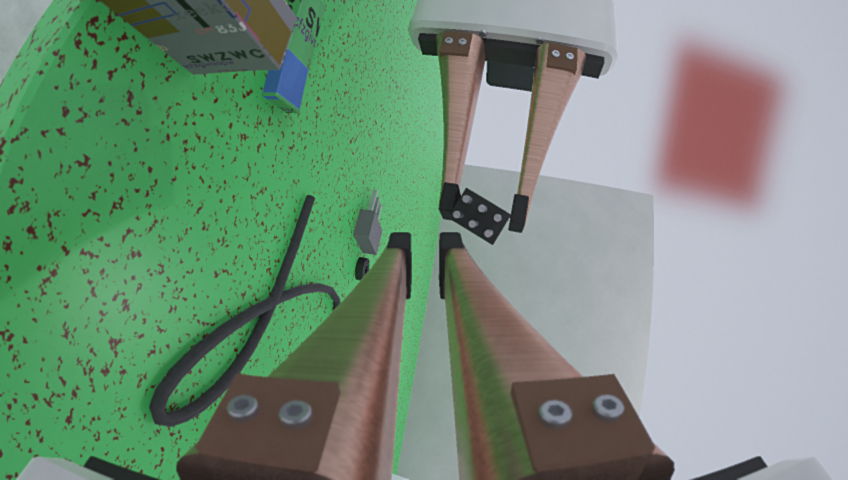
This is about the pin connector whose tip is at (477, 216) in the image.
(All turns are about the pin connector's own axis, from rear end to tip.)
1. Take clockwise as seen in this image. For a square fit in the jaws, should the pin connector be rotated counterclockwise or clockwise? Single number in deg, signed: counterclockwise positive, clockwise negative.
21
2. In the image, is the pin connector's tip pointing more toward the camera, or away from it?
Toward
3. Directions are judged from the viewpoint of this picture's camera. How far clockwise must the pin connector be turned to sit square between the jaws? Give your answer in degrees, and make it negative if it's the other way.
-21
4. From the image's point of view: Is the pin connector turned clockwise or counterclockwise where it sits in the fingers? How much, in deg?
21° clockwise
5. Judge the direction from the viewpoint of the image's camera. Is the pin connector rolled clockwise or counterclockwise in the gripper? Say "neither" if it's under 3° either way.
Clockwise
